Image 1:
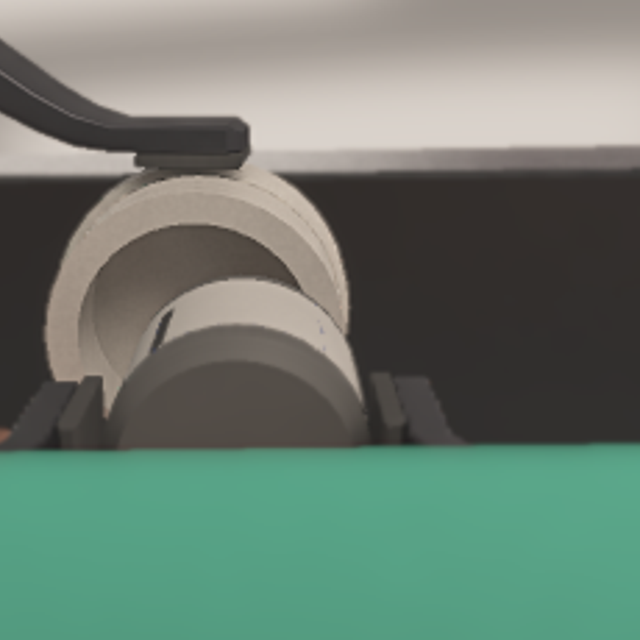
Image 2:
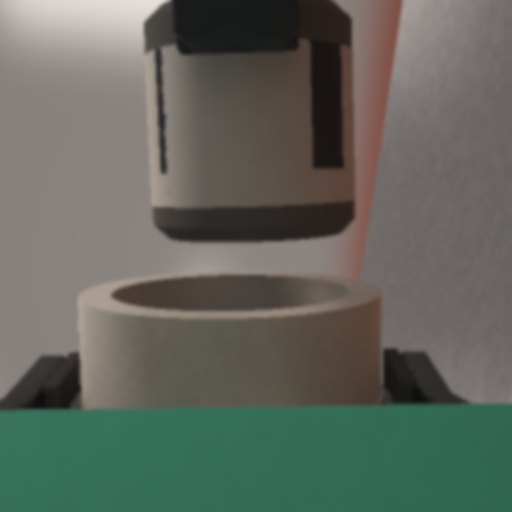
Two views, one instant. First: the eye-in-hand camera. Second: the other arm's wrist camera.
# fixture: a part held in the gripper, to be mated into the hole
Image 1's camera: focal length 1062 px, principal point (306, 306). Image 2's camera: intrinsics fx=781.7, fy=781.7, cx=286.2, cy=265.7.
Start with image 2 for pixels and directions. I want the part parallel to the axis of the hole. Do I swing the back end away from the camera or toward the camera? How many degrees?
0°
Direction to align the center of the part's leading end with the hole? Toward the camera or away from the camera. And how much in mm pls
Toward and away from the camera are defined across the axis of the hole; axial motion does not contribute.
6.5 mm toward
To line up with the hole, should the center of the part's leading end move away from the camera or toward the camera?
toward
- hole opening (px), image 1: (196, 339)
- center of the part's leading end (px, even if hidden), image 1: (243, 378)
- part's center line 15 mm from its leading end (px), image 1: (240, 419)
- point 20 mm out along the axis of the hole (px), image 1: (184, 391)
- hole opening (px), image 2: (231, 290)
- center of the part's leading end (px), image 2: (255, 234)
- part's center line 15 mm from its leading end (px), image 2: (251, 127)
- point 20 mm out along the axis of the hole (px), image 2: (229, 139)
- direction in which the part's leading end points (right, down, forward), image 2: [0.03, 0.99, 0.12]
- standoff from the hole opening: 6.9 mm
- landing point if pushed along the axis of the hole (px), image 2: (256, 283)
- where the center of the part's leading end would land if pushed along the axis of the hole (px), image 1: (245, 361)
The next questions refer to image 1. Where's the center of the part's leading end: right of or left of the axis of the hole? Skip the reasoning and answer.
right
